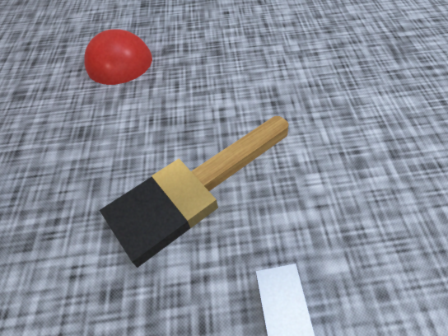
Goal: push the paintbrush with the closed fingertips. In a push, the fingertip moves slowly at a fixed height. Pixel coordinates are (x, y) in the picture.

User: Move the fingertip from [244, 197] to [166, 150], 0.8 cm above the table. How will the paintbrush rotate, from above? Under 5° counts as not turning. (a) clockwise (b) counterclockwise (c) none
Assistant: b

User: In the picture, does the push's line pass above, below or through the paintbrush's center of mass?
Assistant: Above it

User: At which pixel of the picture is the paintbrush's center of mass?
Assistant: [192, 186]

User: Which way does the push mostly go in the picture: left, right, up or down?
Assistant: left
